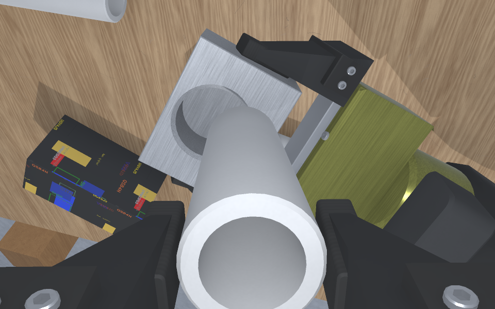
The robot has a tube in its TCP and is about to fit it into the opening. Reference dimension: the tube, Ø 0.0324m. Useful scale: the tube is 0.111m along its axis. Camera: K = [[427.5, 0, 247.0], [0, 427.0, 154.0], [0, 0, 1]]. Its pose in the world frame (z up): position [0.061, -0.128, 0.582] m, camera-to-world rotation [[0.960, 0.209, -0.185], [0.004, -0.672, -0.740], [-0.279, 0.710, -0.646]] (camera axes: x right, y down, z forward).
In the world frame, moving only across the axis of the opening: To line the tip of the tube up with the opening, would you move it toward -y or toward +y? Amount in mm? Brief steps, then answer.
Move to the right ≈ -15.2 mm, along [0.97, -0.11, -0.24]
Move further from the camera ≈ -3.4 mm, along [0.01, -0.89, 0.45]
y: -15.2 × -0.11 + -3.4 × -0.89 = 4.7 mm
Answer: 4.7 mm +y
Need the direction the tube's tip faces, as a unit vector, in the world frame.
[-0.26, -0.53, -0.81]
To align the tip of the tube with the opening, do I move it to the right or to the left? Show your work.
Tip at (242, 140), opening at (211, 124)
Gap along the axis ≈ 8.3 mm
Pushed straight in, it lands at (242, 134)
Its miss has a component of 31.8 px to the right
Scale that way ≈ 2.1 px/mm
Offset = 31.8 / 2.1 = 15.1 mm
Answer: left
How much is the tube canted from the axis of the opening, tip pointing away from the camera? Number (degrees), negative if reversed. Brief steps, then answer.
Tip at (242, 140)
50 mm back along its center line: (245, 174)
If it were straight, that would be at (242, 188)
The difference has a component of 13.8 px nearer to the camera
At about 2.57 px/mm, that's 13.8 / 2.57 = 5.4 mm
Its back end leans asin(5.4 / 50) = 6° that way, so its tip points further from the camera
Answer: 6
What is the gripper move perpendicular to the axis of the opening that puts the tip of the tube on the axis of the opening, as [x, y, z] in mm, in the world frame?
[-14.7, 4.6, 2.1]
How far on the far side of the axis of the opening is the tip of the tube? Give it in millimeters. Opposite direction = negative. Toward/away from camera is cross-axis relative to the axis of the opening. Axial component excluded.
3.4
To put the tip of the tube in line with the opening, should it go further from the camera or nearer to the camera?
nearer
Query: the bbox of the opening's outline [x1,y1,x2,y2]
[174, 88, 248, 158]
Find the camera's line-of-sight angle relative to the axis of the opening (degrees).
18
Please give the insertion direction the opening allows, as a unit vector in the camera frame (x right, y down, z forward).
[-0.01, -0.37, 0.93]
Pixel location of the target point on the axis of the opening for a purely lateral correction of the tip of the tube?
(210, 130)
